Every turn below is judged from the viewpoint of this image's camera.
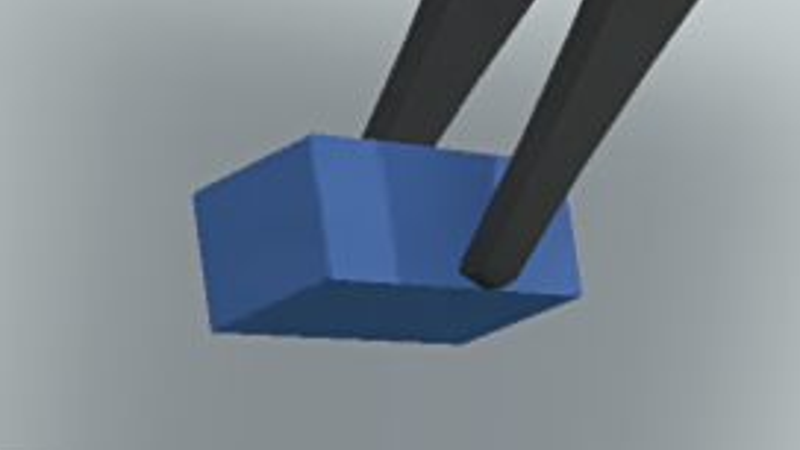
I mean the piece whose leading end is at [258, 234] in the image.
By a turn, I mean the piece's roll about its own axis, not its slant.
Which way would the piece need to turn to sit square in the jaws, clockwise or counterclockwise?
clockwise
